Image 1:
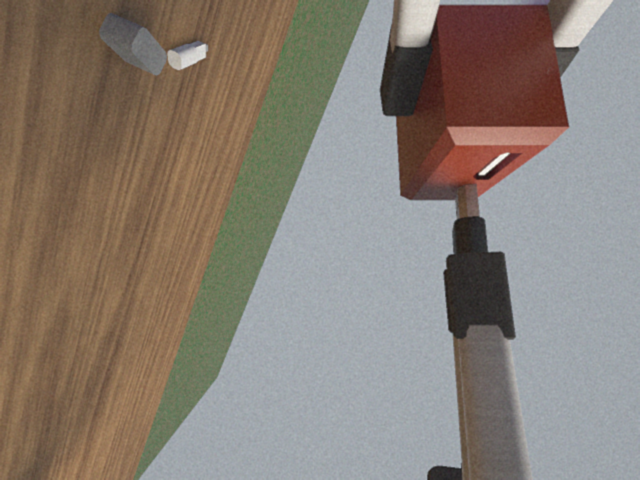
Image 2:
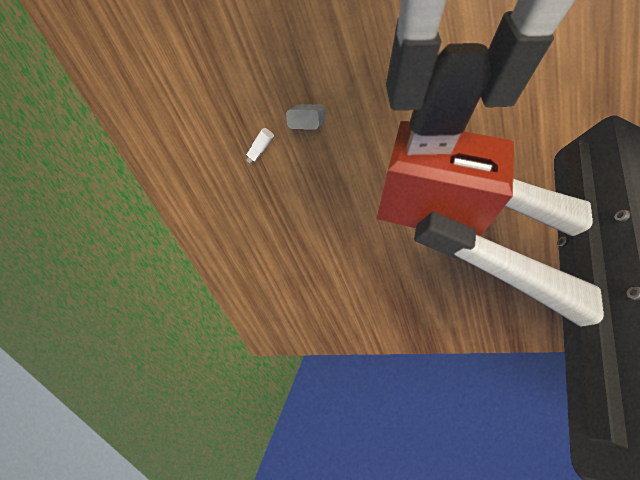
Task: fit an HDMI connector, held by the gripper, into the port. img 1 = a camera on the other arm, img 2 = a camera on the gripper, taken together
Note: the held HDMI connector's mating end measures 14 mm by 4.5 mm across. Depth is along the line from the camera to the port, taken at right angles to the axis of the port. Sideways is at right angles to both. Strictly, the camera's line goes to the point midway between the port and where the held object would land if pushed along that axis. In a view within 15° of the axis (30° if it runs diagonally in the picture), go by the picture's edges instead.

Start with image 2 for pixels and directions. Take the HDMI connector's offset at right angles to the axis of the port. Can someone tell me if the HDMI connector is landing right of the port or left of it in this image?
It's landing left of it.
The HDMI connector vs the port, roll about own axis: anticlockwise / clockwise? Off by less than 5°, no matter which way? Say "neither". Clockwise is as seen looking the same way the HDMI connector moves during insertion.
anticlockwise
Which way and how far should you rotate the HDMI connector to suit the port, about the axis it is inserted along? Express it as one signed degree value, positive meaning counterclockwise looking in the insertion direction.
-19°
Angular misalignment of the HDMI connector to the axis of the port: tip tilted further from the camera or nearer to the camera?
nearer
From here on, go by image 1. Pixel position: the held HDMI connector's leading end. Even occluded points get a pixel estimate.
(464,193)
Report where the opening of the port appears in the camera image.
(493,167)
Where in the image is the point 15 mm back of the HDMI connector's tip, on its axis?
(469,246)
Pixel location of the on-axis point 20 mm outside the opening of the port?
(503,252)
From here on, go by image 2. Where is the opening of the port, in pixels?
(474,161)
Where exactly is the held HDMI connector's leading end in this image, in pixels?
(427,149)
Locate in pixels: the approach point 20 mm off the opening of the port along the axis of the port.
(503,109)
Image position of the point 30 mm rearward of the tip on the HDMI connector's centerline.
(463,58)
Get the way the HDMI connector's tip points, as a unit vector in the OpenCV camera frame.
[-0.01, 0.51, 0.86]
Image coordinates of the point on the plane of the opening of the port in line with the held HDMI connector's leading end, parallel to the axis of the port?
(426,151)
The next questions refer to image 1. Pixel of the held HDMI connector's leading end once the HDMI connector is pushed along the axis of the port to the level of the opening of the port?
(464,190)
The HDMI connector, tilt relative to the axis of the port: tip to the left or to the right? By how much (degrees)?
right, 1°
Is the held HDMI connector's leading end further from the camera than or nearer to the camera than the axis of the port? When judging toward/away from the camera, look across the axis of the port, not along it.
further
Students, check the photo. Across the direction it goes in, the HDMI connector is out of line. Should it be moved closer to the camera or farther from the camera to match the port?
Closer
